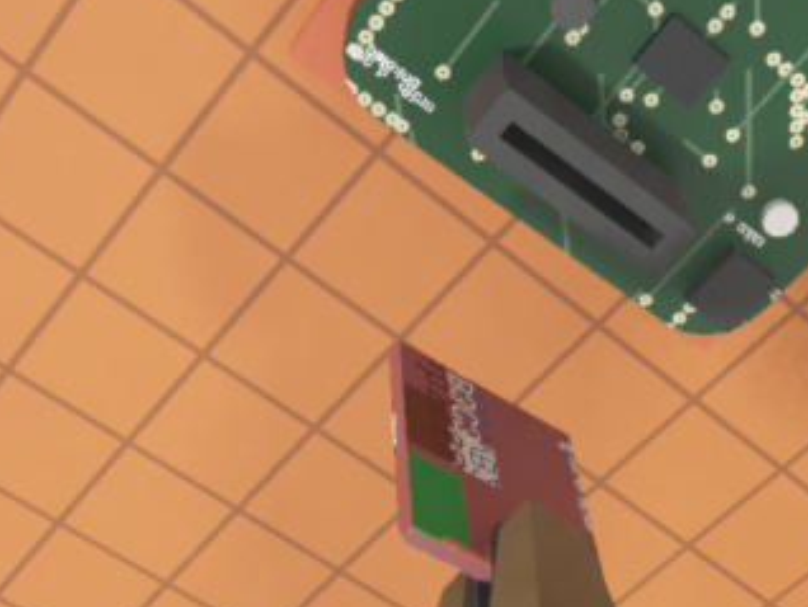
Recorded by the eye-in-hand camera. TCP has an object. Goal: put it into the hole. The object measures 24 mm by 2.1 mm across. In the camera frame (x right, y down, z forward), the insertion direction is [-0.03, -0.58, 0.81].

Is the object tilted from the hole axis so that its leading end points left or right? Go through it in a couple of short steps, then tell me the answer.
Leading end at (481, 394)
20 mm back along its center line: (499, 505)
If it were straight, that would be at (489, 502)
The difference has a component of 8.7 px right
At about 9.88 px/mm, that's 8.7 / 9.88 = 0.9 mm
Its back end leans asin(0.9 / 20) = 3° that way, so its leading end points left
Final answer: Left

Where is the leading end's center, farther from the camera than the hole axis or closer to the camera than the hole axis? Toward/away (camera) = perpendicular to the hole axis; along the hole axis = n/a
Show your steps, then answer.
Leading end at (481, 394), hole at (584, 187)
Gap along the axis ≈ 21.3 mm
Pushed straight in, it lands at (475, 303)
Its miss has a component of 96.9 px farther from the camera
Scale that way ≈ 7.28 px/mm
Offset = 96.9 / 7.28 = 13.3 mm
Final answer: Farther

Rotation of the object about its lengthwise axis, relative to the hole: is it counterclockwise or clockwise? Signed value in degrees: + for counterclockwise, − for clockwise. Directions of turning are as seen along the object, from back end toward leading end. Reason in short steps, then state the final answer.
Across its leading end, its midline runs from (393, 345) to (563, 440)
Matched to the hole, that would run from (396, 343) to (561, 442)
So it's rolled about 2° counterclockwise
Final answer: 2

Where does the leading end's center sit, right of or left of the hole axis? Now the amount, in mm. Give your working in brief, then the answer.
Leading end at (481, 394), hole at (584, 187)
Gap along the axis ≈ 21.3 mm
Pushed straight in, it lands at (475, 303)
Its miss has a component of 125.5 px left
Scale that way ≈ 8.09 px/mm
Offset = 125.5 / 8.09 = 15.5 mm
Final answer: Left, 15.5 mm

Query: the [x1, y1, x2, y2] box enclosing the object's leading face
[388, 338, 569, 446]

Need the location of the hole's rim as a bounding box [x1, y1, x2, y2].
[498, 120, 665, 249]

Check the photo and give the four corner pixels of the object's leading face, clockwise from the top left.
(399, 338), (569, 434), (558, 446), (388, 352)

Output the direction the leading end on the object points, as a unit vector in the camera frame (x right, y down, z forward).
[-0.08, -0.60, 0.80]
